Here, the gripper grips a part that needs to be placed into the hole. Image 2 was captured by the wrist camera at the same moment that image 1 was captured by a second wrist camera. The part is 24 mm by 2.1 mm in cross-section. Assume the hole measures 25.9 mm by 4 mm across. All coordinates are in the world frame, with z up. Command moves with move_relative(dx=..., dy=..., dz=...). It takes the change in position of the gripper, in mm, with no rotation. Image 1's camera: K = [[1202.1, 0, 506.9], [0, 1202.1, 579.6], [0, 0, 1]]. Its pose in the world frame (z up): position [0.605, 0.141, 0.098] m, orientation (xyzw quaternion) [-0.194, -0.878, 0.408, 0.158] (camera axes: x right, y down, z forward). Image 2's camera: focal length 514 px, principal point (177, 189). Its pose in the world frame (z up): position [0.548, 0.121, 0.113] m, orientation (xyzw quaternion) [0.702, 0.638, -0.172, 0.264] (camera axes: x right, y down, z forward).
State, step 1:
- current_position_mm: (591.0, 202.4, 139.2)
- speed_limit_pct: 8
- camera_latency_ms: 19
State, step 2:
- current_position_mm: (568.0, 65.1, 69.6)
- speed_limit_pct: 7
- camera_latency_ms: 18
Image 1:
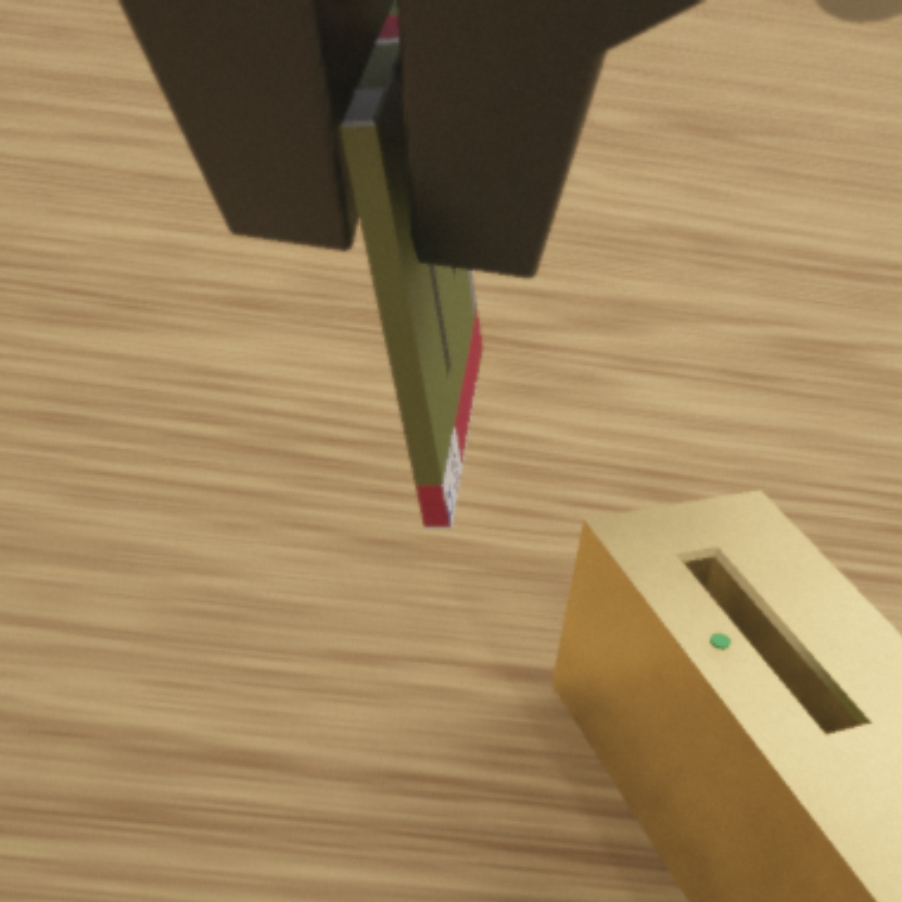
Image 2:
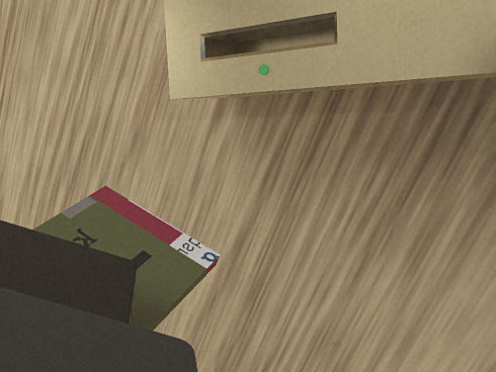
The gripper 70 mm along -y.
move_relative(dx=0.0, dy=-70.0, dz=0.0)

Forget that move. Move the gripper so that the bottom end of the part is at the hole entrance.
move_relative(dx=-29.7, dy=12.9, dz=-20.5)
